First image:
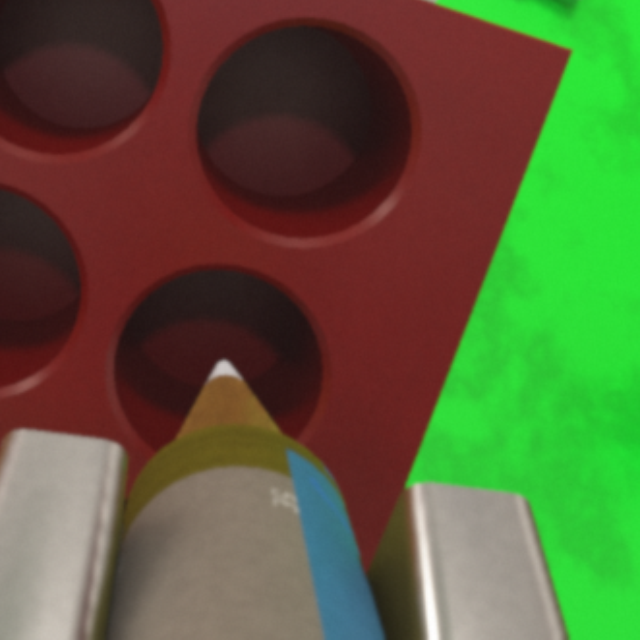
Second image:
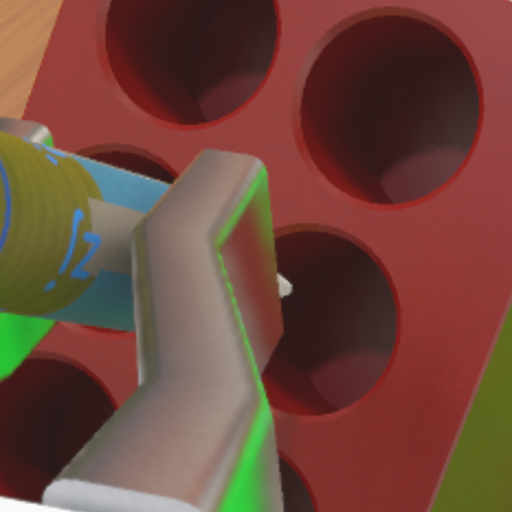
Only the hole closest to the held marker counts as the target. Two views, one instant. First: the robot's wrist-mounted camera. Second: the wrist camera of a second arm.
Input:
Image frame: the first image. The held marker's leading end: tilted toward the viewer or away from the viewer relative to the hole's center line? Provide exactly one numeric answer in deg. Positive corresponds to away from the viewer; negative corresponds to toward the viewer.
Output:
0
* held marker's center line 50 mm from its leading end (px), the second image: (107, 247)
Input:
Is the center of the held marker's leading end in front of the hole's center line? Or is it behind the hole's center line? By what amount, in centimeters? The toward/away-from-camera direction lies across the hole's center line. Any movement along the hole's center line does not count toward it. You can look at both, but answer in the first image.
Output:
in front, 0.37 cm
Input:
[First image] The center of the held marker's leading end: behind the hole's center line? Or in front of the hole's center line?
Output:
in front
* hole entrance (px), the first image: (217, 374)
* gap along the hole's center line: 0.89 cm
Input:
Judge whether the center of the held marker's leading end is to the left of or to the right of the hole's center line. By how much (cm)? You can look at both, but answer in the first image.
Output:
right, 0.07 cm
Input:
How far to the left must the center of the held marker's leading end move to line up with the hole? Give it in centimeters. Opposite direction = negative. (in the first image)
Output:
0.07
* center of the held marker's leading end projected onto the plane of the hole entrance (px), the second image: (310, 294)
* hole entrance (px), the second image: (306, 323)
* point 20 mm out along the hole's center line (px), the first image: (222, 443)
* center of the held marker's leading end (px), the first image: (223, 368)
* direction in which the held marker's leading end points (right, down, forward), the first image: [0.06, -0.10, 0.99]
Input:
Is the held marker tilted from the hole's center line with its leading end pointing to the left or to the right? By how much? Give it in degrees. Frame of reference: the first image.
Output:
0°
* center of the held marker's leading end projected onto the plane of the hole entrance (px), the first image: (221, 342)
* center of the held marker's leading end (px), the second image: (285, 288)
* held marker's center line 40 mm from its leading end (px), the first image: (237, 558)
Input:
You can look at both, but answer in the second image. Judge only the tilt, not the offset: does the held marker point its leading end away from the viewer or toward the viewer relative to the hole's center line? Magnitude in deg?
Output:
0°
